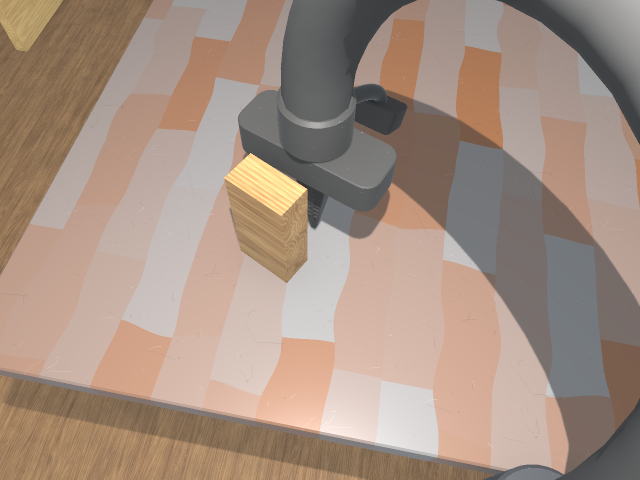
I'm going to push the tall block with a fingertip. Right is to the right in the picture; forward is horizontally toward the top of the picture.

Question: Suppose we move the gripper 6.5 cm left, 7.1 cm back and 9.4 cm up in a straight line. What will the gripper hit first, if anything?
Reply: The tall block
